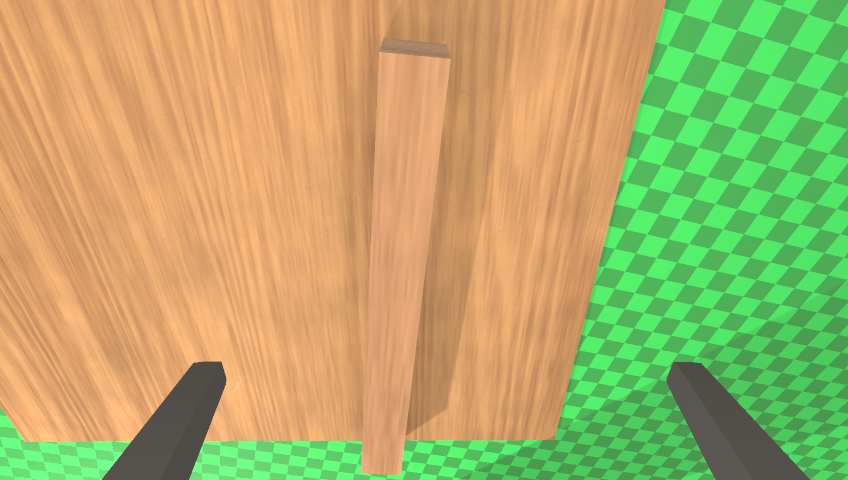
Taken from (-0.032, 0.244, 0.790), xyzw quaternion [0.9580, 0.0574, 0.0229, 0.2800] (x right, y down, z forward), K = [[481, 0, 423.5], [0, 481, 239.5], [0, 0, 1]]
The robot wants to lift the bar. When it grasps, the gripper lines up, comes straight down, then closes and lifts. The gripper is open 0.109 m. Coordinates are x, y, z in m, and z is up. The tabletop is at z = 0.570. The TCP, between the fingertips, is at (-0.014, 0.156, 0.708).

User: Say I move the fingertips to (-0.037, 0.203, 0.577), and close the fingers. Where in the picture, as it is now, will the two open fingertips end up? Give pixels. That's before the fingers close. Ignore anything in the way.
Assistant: (262, 44) and (524, 47)

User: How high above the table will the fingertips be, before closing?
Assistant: 0.007 m

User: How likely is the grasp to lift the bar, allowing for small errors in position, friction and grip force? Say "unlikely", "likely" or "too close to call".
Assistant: likely

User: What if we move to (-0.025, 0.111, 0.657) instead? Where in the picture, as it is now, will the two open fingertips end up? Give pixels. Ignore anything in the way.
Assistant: (251, 345) and (537, 345)

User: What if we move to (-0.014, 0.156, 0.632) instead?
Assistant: (292, 215) and (581, 217)

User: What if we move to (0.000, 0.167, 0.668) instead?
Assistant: (314, 246) and (671, 248)

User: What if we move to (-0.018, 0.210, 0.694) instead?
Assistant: (201, 135) and (724, 140)

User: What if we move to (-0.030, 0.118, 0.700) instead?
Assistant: (192, 432) and (559, 432)

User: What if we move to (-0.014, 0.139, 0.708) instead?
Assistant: (230, 415) and (644, 414)

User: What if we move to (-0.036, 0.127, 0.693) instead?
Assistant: (175, 393) and (541, 393)

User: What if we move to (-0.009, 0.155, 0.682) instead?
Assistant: (272, 305) and (646, 306)
